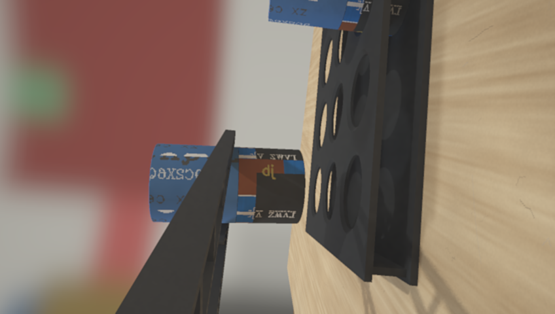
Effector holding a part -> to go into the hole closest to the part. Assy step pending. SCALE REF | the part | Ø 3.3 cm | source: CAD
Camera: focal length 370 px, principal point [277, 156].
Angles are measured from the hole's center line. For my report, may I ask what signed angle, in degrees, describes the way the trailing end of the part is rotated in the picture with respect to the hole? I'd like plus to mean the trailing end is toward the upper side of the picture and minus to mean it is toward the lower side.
-4°
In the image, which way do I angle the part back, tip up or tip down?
Tip down
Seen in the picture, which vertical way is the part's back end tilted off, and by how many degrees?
Down, 4°
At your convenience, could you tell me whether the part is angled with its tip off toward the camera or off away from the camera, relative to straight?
Away
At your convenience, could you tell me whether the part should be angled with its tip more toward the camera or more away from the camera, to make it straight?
Toward
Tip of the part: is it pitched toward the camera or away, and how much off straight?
Away, 6°
